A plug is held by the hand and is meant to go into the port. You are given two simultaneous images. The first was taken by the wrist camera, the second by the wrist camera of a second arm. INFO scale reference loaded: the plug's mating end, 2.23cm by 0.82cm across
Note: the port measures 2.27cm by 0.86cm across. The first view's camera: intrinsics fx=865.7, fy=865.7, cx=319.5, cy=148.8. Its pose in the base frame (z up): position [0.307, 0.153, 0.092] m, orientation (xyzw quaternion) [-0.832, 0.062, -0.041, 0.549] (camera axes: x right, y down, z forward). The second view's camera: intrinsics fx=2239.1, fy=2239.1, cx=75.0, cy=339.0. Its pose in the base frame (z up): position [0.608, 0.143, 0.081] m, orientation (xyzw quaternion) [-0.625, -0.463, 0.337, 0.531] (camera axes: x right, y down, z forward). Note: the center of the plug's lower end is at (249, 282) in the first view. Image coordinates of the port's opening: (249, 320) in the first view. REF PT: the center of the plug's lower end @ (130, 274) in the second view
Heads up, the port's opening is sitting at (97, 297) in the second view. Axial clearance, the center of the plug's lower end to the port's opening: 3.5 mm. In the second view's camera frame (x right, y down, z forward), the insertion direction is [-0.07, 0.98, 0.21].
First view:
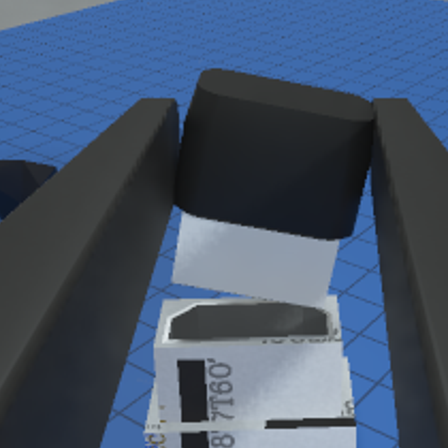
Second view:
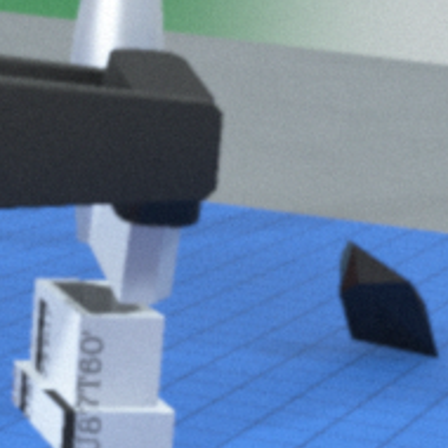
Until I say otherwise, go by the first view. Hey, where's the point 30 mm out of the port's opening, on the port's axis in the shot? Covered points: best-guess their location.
(242, 129)
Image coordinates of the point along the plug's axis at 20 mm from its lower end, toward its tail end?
(273, 161)
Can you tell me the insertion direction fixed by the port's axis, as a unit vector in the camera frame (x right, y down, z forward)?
[0.00, 0.92, 0.39]
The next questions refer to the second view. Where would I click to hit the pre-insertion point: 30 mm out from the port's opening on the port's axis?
(113, 90)
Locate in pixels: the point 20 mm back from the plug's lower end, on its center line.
(150, 143)
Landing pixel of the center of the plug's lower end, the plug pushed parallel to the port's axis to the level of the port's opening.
(128, 298)
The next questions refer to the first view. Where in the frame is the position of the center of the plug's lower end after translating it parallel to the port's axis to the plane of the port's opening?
(250, 302)
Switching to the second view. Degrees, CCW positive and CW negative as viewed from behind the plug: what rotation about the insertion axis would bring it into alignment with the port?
2.7°
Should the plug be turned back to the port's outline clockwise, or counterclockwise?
counterclockwise
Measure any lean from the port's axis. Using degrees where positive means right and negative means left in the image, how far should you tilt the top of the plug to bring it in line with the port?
-3.7°
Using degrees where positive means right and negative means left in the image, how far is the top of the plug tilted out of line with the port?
3.7°
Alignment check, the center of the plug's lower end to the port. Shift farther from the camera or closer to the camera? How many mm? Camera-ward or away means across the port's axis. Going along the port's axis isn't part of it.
1.3 mm closer
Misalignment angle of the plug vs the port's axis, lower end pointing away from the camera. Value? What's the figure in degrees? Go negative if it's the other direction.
11.0
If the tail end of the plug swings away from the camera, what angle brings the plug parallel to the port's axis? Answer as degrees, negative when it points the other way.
11.0
